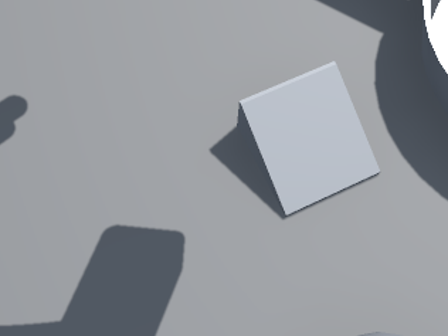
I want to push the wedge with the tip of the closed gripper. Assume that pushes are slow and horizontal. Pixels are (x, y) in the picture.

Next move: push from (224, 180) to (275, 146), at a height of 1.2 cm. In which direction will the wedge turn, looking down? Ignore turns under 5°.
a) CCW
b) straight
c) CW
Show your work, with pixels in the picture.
In the picture, it goes mostly right.
The center of mass is at (302, 129).
The push's line passes through the center of mass.
Pushing right, through the center of mass, slides it with almost no turn.
Answer: b
